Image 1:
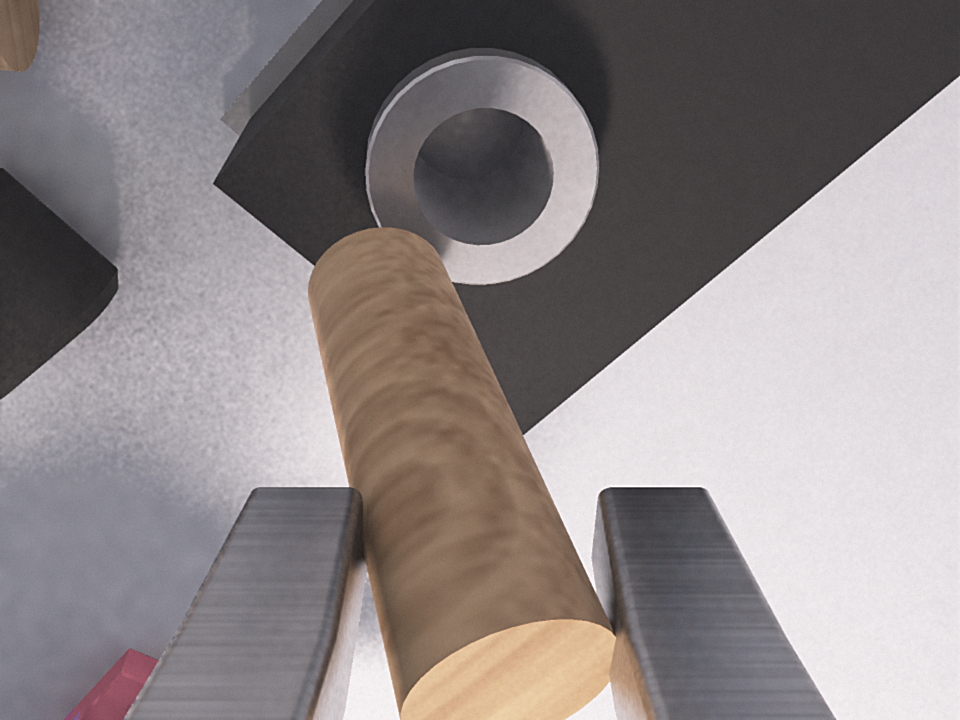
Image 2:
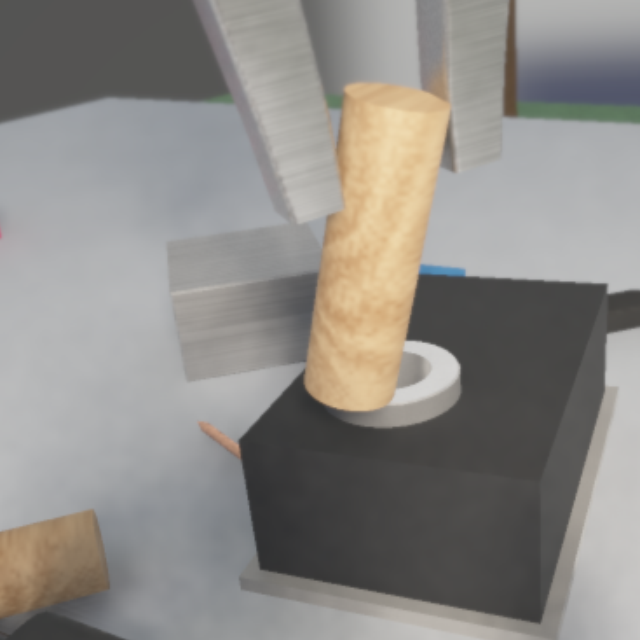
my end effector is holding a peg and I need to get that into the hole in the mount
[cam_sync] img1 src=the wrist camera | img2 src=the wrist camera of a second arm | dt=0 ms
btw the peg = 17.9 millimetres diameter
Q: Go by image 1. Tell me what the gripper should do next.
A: Swing the peg's rear end 10.2 degrees left and 9.6 degrees to the near side, pivoting on its tip. Shift the peg 0.0150 m right and 0.0110 m to the near side. Then push it straight in.
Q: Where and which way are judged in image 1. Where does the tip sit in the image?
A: [378, 288]
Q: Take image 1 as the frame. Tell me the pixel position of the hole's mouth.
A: [483, 179]
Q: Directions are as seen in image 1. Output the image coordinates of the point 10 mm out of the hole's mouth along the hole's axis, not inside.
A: [492, 207]
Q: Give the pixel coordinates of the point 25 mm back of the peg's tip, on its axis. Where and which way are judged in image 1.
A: [422, 419]
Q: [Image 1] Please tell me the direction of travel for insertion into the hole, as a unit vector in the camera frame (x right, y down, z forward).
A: [-0.09, -0.51, 0.85]
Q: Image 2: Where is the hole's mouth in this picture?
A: [389, 369]
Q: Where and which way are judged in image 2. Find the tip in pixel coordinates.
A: [349, 385]
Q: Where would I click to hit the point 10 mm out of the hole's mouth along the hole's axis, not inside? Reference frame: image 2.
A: [385, 327]
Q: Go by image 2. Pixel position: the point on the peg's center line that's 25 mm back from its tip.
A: [369, 268]
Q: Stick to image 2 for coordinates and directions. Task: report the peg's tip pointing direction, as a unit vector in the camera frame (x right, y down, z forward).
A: [-0.15, 0.87, 0.46]
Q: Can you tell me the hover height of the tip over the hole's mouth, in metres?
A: 0.0058
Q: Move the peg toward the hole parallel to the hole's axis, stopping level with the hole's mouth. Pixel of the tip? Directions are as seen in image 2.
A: [352, 411]
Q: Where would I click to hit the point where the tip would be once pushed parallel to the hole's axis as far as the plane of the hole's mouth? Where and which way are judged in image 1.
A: [378, 269]
